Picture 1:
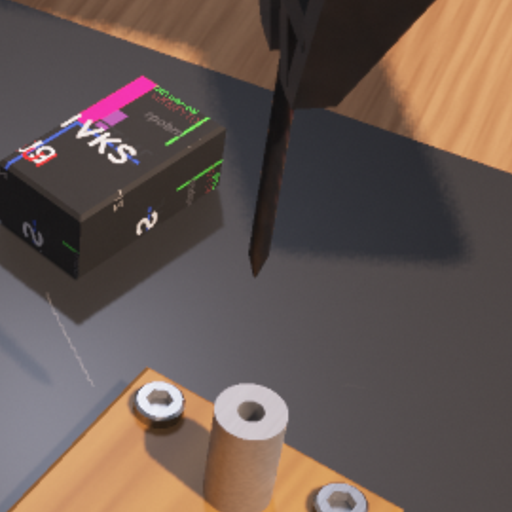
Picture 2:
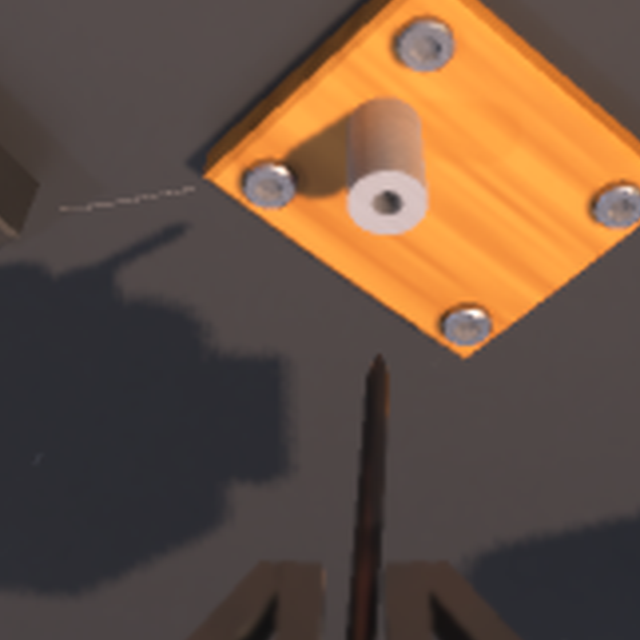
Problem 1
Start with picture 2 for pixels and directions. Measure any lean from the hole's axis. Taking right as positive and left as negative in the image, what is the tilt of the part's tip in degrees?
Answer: 3°
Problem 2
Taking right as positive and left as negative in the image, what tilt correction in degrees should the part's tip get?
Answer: -3°
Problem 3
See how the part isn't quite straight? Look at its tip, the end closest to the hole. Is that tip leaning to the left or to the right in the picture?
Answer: Right
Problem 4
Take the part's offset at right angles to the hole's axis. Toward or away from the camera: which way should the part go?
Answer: Toward the camera
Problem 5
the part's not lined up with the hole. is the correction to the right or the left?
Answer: to the right
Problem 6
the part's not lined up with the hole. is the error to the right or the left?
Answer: to the left
